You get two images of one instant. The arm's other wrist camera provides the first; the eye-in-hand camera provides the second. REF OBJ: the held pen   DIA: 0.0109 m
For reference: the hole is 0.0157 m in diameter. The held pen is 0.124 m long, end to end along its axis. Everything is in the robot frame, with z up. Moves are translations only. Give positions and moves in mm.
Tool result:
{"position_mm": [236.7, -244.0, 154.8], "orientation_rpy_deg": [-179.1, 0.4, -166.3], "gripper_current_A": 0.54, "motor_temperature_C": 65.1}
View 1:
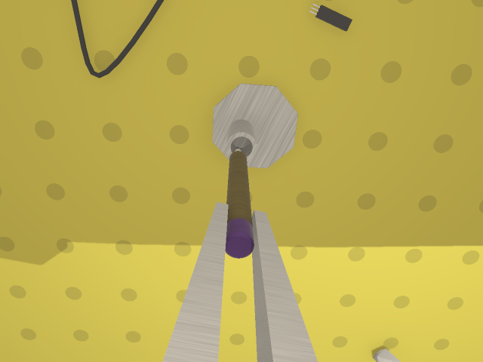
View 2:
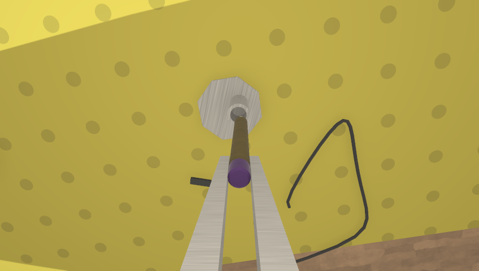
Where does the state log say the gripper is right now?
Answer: [236.7, -244.0, 154.8]
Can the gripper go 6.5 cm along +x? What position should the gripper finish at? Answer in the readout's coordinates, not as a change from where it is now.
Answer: [301.7, -244.0, 154.8]
